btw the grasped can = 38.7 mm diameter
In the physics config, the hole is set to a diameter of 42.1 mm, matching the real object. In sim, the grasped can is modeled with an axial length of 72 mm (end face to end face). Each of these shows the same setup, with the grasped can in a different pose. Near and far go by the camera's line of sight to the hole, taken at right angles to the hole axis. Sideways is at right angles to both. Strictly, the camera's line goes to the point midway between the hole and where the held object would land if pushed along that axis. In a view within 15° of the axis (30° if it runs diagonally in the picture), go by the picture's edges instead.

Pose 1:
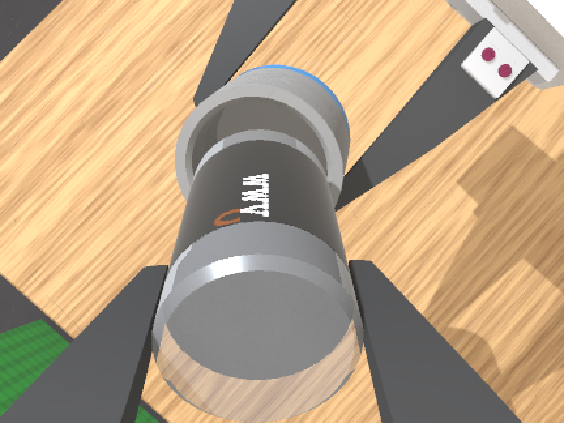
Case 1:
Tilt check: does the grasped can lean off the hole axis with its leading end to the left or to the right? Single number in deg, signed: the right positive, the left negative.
-11
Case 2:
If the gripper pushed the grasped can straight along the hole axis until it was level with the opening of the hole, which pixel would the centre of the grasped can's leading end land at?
(268, 179)
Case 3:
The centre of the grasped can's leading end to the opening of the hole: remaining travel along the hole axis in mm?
10.9 mm

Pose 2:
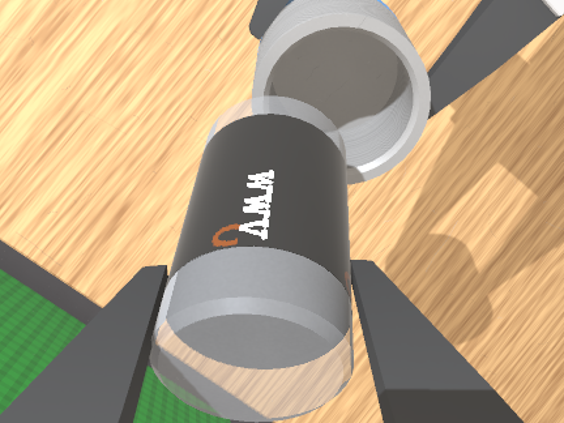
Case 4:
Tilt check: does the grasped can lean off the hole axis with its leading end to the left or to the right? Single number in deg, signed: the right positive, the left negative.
4
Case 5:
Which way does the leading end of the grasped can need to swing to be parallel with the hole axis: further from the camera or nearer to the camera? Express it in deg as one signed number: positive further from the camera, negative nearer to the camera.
8
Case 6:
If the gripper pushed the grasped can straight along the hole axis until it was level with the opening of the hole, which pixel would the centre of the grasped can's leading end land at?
(277, 137)
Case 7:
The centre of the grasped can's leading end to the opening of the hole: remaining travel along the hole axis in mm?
11.5 mm

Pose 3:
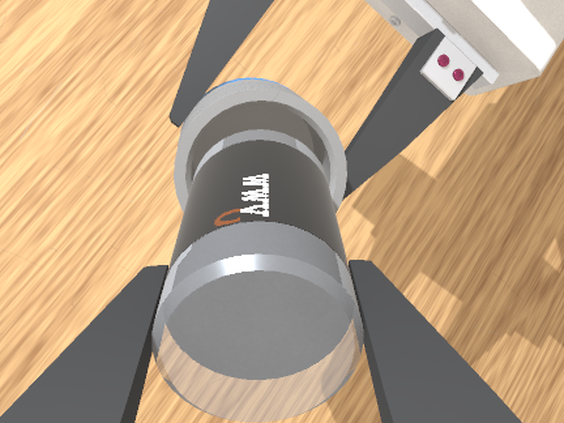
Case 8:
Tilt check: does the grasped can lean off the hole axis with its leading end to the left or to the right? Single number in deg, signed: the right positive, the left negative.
8
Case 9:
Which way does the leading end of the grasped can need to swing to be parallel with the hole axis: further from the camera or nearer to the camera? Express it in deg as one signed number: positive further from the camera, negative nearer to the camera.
6
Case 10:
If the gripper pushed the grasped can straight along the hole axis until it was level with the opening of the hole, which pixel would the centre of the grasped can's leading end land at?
(259, 185)
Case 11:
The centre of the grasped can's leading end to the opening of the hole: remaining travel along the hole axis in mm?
Hard to tell from nearly end-on: about 0 to 11 mm. A look from the side would settle it.

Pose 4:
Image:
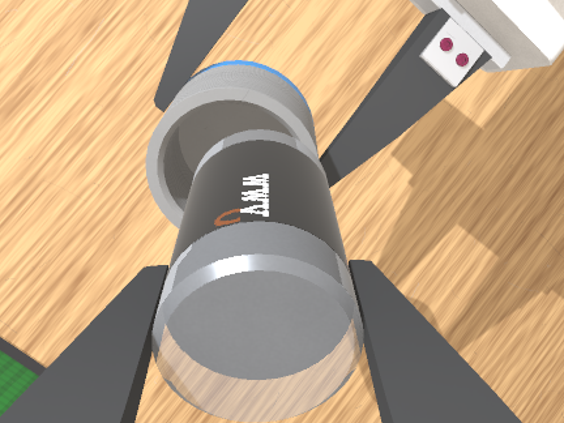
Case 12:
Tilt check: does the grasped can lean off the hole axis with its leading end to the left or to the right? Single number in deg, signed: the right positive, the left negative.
-2
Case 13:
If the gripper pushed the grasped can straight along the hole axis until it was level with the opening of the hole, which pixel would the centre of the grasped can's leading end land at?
(262, 179)
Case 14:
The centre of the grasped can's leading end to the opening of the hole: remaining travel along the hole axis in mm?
9.6 mm

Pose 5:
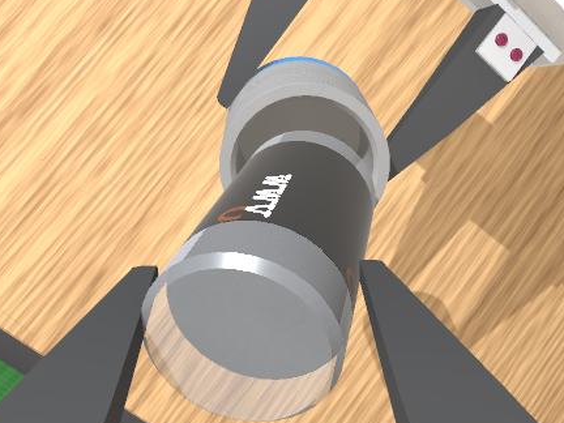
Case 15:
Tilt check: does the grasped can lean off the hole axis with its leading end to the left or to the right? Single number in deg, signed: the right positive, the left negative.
14
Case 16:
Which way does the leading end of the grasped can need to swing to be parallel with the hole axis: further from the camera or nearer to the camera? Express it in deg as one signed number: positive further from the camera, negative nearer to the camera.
-2
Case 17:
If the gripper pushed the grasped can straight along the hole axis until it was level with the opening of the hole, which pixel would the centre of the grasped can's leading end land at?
(306, 178)
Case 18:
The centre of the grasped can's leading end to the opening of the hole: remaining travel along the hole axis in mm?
10.8 mm
